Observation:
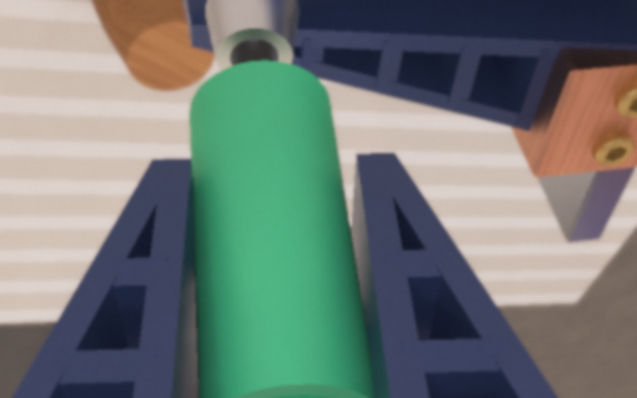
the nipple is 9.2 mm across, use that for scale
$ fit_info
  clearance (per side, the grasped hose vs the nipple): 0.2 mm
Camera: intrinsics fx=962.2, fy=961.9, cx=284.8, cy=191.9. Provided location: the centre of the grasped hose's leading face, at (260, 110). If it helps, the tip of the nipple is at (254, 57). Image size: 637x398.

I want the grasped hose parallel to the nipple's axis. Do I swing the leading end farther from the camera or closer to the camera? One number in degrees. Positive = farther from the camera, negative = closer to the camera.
1
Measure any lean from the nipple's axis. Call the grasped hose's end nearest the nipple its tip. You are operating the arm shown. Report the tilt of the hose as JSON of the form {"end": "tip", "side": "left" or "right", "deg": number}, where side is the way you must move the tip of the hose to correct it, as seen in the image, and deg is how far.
{"end": "tip", "side": "right", "deg": 2}
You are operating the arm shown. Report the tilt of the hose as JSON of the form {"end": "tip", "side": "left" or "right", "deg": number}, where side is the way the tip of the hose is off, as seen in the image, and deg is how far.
{"end": "tip", "side": "left", "deg": 2}
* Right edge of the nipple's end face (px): (292, 56)
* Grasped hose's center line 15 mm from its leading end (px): (273, 246)
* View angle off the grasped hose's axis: 47 deg
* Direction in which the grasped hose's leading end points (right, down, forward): [-0.09, -0.78, 0.62]
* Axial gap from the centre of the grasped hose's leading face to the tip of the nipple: 7 mm
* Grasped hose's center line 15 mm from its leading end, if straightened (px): (266, 244)
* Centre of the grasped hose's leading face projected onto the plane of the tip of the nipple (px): (257, 58)
